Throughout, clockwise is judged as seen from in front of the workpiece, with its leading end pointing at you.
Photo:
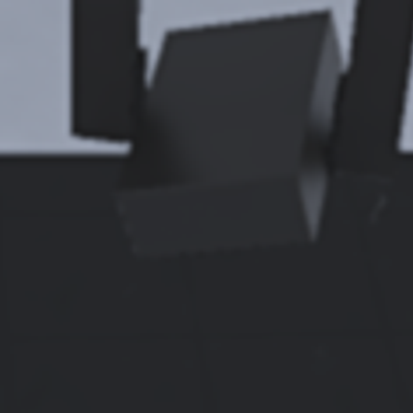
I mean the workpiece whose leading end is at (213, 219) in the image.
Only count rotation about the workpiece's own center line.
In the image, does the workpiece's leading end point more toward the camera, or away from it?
toward

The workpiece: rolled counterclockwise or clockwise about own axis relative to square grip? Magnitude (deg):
counterclockwise, 17 degrees
